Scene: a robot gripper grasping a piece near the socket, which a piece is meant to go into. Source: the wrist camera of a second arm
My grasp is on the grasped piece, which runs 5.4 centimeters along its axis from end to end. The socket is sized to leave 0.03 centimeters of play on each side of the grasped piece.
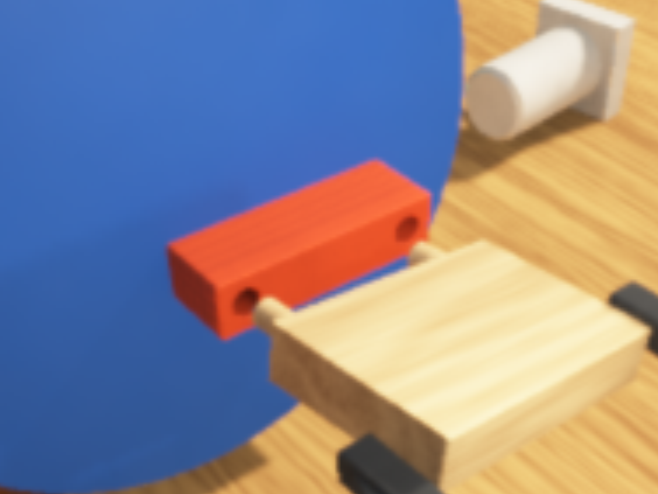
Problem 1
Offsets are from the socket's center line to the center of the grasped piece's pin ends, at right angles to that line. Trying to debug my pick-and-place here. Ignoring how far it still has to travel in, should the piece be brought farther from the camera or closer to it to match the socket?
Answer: Farther
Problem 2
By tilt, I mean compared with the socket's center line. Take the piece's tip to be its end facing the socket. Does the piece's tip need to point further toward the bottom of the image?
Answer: No
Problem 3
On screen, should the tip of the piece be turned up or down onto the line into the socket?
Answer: up
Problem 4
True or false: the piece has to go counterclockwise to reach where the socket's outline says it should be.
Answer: True.
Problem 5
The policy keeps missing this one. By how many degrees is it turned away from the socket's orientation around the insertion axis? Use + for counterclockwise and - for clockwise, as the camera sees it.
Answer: -10°
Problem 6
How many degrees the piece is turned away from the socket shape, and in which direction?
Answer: 10° clockwise
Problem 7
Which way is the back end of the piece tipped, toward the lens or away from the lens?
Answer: Away from the lens
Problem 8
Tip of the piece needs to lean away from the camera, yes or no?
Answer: Yes
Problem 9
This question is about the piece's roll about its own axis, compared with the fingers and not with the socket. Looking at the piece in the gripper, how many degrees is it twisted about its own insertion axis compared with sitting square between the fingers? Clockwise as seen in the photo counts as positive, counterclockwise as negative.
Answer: 9°
